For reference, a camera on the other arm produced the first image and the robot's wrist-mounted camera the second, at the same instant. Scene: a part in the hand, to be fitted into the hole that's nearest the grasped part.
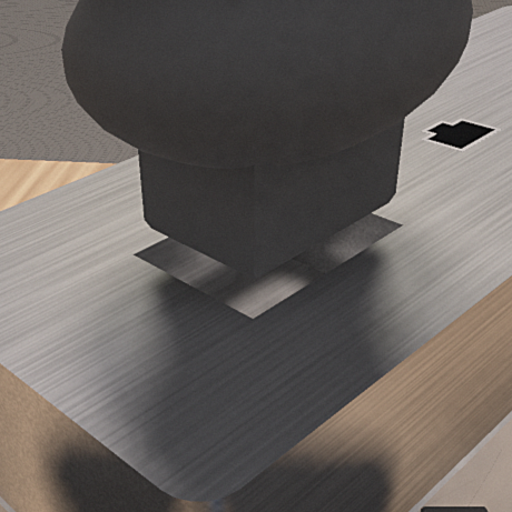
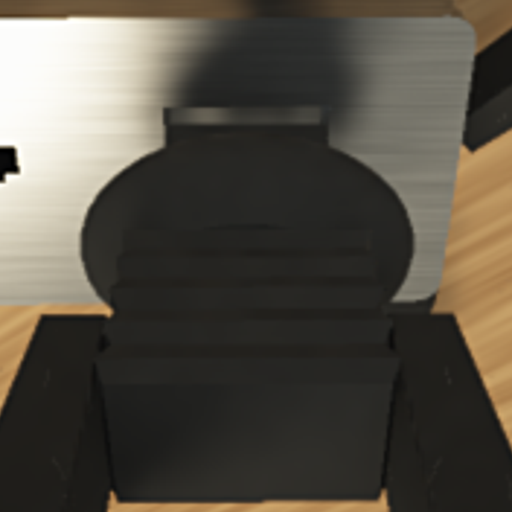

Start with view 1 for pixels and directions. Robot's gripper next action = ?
It's lined up and straight, so guide it straight in.
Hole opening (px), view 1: (270, 239)
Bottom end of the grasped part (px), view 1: (272, 215)
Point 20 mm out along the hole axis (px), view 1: (271, 108)
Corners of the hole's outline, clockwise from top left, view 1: (132, 254), (283, 180), (403, 225), (252, 318)
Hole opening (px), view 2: (246, 158)
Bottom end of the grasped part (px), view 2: (246, 167)
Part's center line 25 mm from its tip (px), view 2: (246, 243)
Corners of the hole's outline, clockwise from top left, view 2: (162, 107), (329, 106), (324, 205), (168, 206)
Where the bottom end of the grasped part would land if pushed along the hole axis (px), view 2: (246, 156)
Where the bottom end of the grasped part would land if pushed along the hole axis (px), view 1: (271, 240)
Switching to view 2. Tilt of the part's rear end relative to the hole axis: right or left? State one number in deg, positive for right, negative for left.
-1
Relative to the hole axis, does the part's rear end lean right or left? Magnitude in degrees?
1 deg left
